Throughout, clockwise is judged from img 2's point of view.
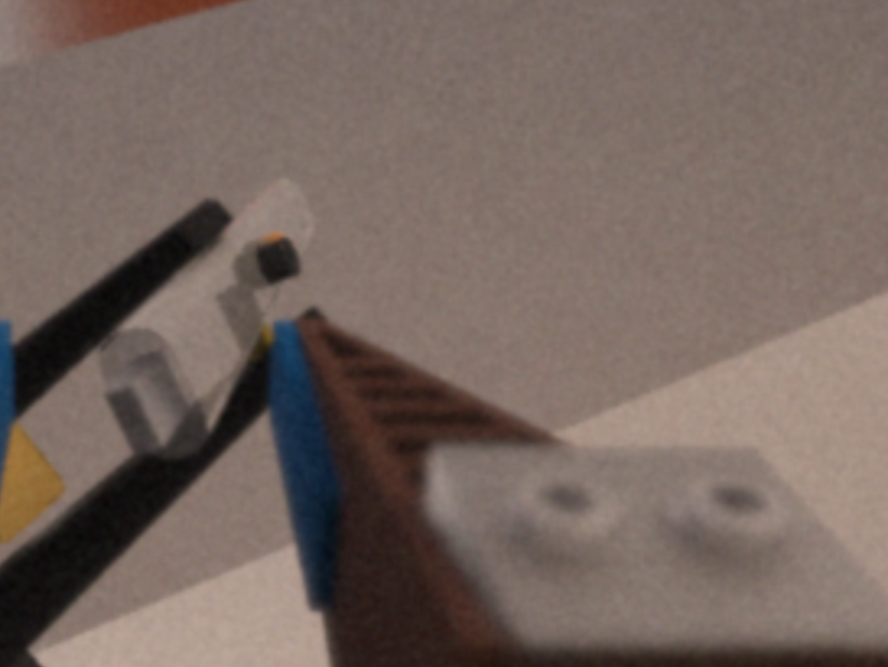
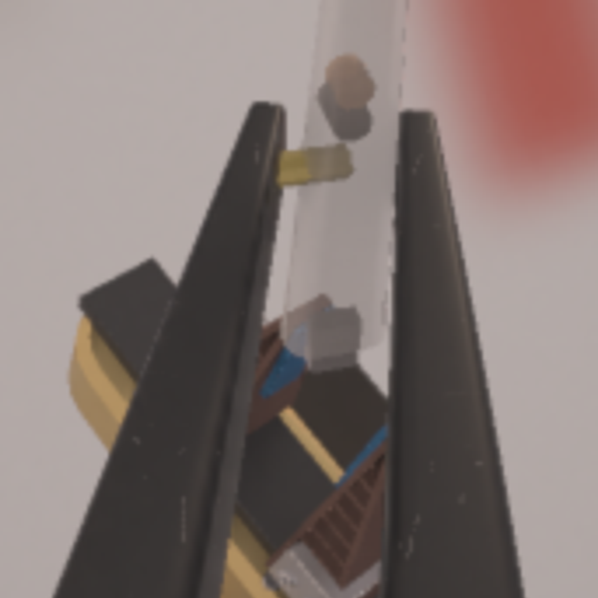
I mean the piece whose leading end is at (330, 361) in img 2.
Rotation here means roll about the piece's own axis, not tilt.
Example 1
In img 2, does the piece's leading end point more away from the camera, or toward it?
away

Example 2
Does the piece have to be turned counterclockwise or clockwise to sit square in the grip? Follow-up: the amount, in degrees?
clockwise, 19.8°

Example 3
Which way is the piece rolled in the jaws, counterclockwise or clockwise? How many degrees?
counterclockwise, 19.8°
